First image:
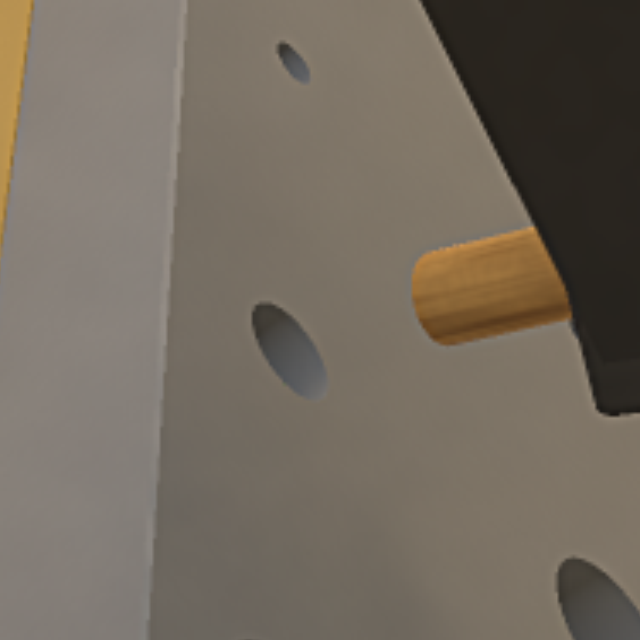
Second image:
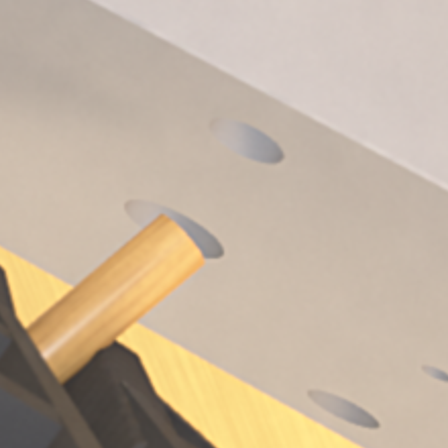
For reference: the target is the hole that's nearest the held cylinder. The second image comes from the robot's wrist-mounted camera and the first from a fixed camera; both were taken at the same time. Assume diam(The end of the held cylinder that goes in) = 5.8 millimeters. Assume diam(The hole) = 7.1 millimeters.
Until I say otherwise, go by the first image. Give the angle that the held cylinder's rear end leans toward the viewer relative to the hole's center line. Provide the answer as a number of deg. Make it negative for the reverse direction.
14.2

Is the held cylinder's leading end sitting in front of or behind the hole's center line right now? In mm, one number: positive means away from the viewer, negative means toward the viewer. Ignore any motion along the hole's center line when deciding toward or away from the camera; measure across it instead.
0.7

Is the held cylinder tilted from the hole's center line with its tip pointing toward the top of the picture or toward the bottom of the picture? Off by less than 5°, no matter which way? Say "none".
Up

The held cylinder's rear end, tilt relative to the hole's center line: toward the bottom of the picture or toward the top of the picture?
Down

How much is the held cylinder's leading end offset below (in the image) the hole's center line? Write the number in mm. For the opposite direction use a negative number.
2.5

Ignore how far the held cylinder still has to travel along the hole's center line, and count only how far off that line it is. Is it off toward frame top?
No
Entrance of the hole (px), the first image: [290, 351]
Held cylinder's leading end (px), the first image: [440, 299]
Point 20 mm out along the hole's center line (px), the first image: [544, 178]
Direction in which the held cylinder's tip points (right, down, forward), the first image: [-0.75, 0.22, 0.62]
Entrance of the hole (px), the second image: [246, 141]
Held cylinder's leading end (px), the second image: [182, 239]
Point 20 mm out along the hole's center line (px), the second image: [141, 336]
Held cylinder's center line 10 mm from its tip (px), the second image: [95, 312]
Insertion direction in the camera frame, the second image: [0.50, -0.84, 0.23]
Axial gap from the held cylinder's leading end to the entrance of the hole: 9.9 mm
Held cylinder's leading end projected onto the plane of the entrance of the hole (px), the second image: [232, 146]
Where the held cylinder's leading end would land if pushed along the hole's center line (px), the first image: [317, 382]

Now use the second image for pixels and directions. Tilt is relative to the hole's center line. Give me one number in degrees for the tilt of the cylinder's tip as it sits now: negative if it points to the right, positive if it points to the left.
-21.1°
